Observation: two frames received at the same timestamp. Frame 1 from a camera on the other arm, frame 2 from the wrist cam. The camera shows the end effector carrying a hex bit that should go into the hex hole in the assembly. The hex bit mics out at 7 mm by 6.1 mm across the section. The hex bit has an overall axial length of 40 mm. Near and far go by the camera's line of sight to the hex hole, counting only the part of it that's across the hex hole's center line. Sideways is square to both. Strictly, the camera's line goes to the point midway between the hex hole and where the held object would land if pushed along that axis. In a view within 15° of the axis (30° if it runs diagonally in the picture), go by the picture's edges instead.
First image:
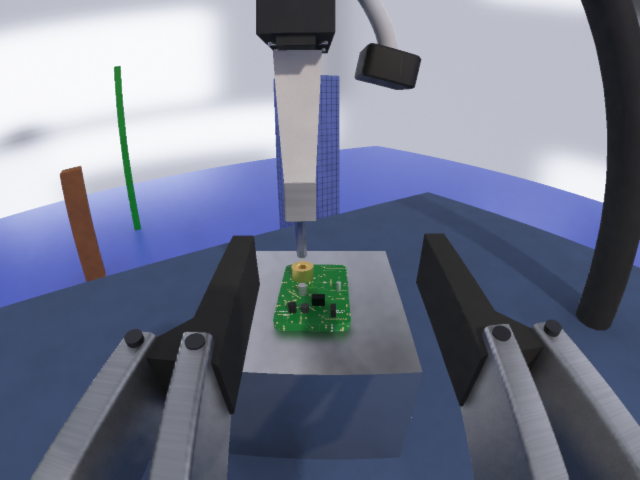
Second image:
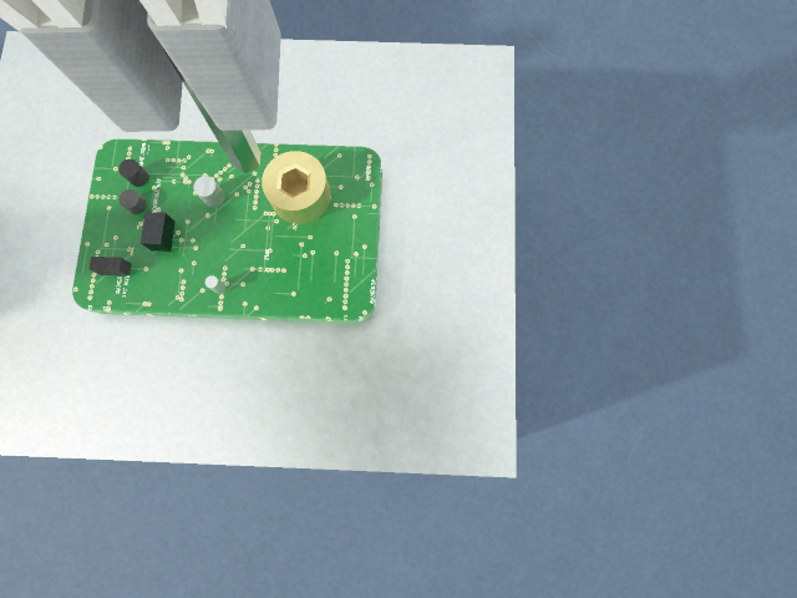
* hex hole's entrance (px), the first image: (302,266)
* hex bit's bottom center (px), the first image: (302,256)
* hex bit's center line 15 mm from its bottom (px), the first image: (300,236)
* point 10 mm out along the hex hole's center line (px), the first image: (301,253)
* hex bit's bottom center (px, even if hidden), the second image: (247,160)
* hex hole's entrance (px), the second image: (293,180)
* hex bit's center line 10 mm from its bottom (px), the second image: (235,137)
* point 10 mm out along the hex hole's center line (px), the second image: (285,161)
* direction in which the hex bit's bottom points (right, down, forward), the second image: [-0.01, 0.24, 0.97]
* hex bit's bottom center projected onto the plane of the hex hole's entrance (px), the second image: (260,182)
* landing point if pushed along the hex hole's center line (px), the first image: (302,271)

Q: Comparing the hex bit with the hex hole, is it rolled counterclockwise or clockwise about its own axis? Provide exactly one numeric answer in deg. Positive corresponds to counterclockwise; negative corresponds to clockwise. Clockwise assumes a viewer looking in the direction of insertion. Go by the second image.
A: 3

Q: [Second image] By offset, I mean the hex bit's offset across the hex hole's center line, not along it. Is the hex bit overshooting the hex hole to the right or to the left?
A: left

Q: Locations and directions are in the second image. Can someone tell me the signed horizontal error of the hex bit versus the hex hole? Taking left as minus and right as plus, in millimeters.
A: -7.4 mm
